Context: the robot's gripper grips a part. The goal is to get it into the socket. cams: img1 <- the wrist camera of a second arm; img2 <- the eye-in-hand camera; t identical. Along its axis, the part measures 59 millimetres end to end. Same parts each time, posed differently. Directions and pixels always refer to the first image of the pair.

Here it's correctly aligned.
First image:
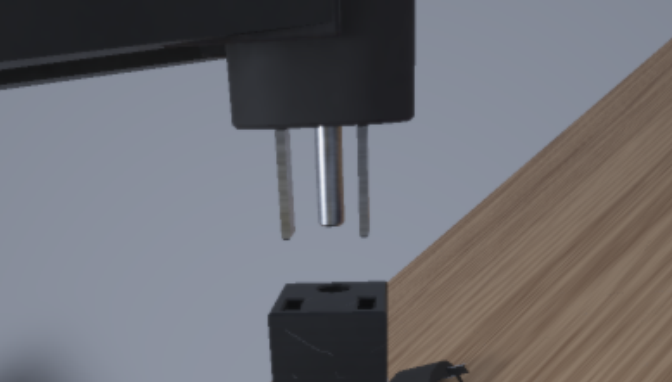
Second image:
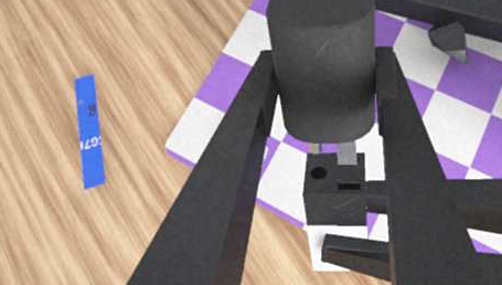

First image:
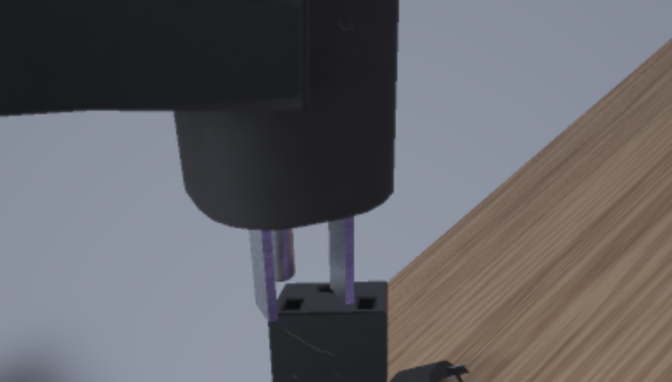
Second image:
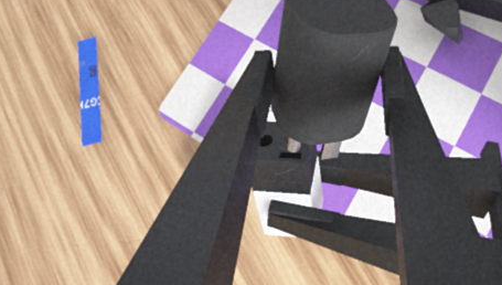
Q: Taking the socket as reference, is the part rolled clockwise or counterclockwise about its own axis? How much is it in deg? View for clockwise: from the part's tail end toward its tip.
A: counterclockwise, 27°
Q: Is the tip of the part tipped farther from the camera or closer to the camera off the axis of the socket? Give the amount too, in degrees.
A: farther, 14°
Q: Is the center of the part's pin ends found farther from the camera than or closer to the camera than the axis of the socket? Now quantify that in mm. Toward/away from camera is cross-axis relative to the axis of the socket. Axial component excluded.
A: closer, 11.3 mm

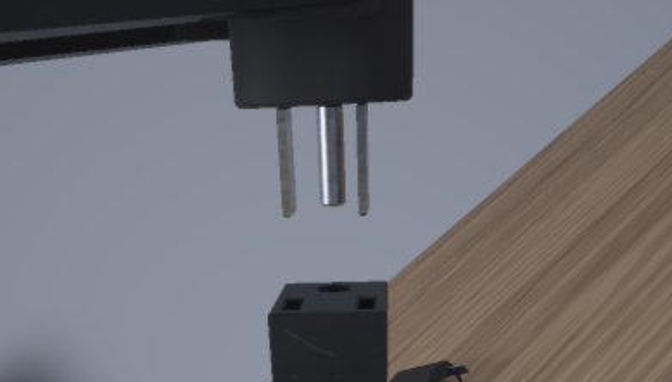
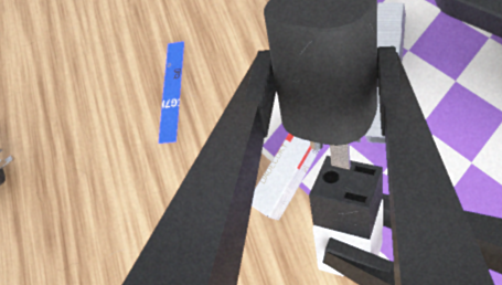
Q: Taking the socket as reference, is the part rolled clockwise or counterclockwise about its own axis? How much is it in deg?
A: clockwise, 1°
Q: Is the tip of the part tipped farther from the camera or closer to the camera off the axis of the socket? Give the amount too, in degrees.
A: 0°
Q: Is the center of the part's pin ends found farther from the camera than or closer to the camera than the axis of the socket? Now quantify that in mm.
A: farther, 4.3 mm

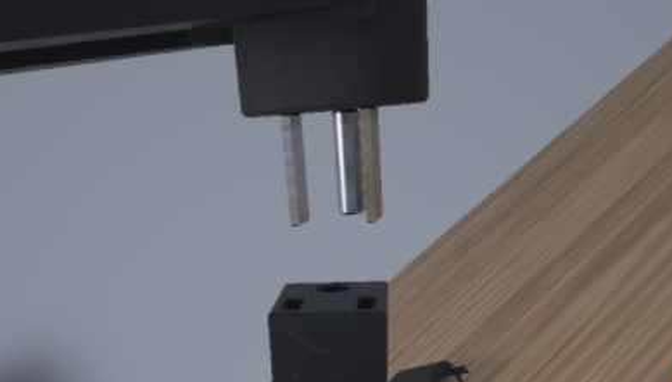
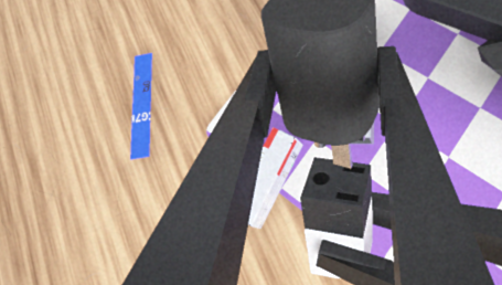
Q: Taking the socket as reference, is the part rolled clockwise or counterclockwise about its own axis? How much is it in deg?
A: clockwise, 10°
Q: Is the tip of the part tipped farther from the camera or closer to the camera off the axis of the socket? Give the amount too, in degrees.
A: closer, 2°
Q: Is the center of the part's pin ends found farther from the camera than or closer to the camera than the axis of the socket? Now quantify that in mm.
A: closer, 0.2 mm

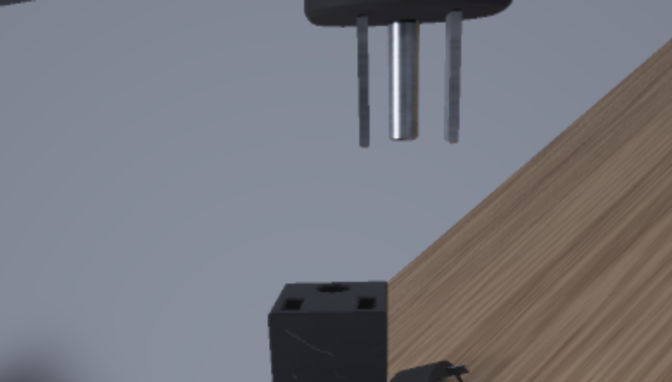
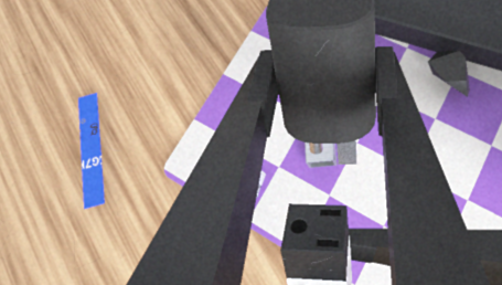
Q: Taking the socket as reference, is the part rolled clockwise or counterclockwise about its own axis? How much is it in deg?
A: counterclockwise, 2°
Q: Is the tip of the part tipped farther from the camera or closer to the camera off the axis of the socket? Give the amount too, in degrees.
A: 0°
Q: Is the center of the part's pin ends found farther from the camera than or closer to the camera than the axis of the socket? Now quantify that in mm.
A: closer, 7.8 mm
